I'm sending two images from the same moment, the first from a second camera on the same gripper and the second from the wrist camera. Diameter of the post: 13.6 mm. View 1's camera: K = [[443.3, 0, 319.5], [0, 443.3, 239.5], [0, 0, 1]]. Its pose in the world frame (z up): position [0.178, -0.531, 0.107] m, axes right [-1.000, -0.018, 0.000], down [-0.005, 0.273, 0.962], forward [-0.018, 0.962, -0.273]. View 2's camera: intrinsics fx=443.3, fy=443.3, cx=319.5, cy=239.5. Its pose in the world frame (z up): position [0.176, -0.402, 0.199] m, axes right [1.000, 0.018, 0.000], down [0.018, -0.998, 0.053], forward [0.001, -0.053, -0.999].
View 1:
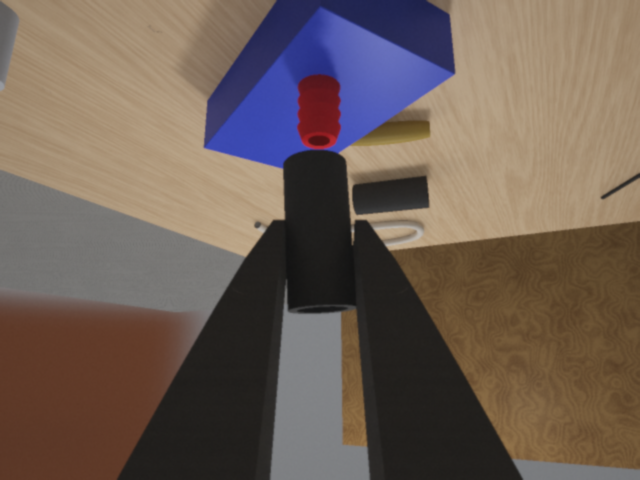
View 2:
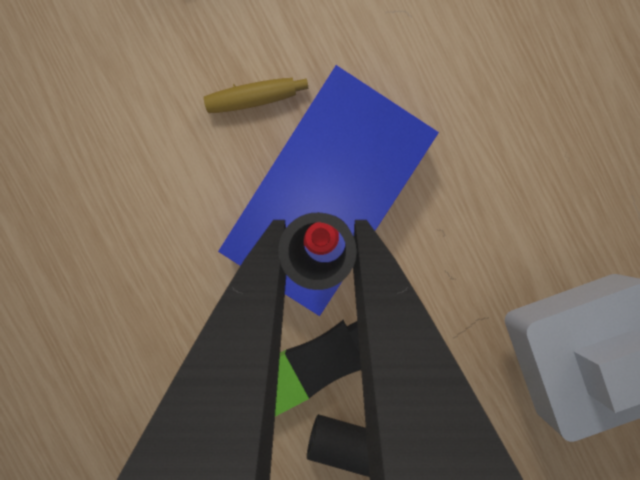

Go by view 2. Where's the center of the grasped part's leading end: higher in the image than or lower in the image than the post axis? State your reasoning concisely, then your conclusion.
Leading end at [324, 241], post at [320, 237]
Gap along the axis ≈ 8.2 mm
Pushed straight on, it lands at [324, 240]
Its miss has a component of 3.1 px toward the bottom of the picture
Scale that way ≈ 2.8 px/mm
Offset = 3.1 / 2.8 = 1.1 mm
Final answer: Lower
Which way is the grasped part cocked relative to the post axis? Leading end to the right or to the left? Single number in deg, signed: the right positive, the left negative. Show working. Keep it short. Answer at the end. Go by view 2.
Leading end at [324, 241]
30 mm back along its center line: [320, 247]
If it were straight, that would be at [325, 247]
The difference has a component of 5.8 px to the left
At about 3.69 px/mm, that's 5.8 / 3.69 = 1.6 mm
Its tail end leans asin(1.6 / 30) = 3° that way, so its leading end points to the right
Final answer: 3
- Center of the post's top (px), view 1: [319, 140]
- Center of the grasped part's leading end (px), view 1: [314, 163]
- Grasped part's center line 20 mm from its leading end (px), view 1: [318, 228]
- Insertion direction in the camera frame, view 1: [0.00, -0.96, 0.27]
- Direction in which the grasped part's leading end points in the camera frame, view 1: [-0.05, -0.96, 0.27]
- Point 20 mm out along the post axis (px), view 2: [320, 240]
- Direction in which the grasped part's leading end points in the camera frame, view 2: [0.05, -0.05, 1.00]
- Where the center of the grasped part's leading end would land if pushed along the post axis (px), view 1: [314, 139]
